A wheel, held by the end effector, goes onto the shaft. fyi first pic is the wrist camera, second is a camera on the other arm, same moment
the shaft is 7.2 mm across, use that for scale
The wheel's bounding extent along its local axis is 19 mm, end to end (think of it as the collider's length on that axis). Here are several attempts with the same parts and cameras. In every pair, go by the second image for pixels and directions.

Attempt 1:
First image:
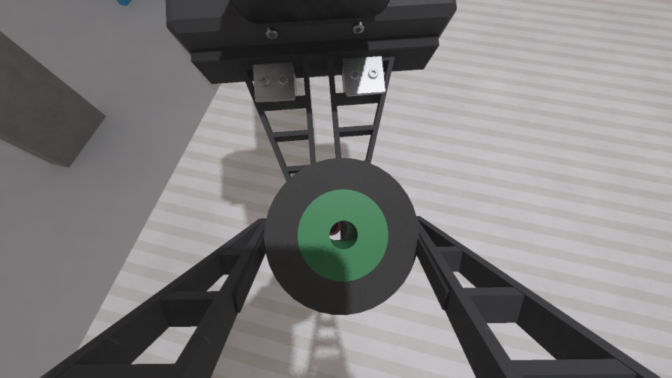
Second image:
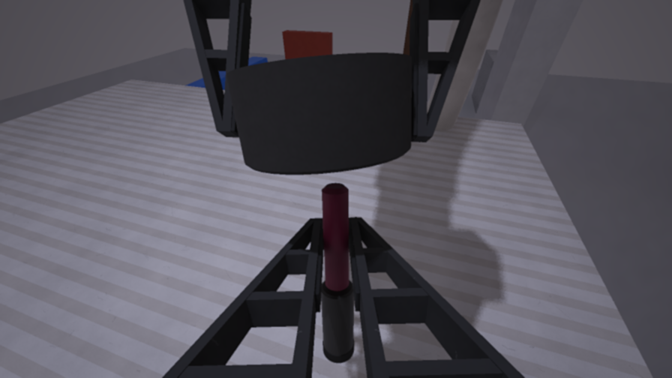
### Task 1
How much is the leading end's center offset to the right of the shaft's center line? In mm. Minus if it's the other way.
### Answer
-1.6
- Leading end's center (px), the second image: (328, 152)

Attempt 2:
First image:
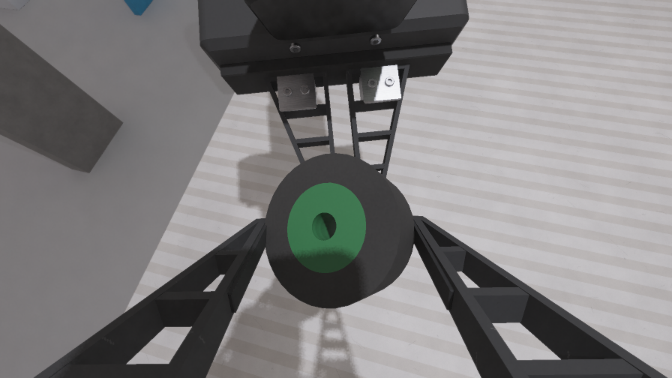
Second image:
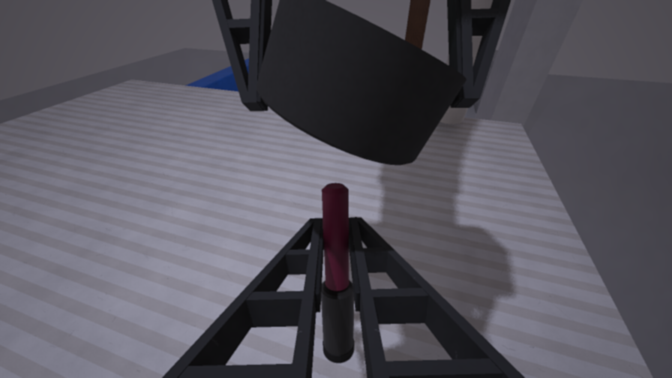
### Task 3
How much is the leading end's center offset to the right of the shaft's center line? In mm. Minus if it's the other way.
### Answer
1.5
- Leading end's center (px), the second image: (339, 120)
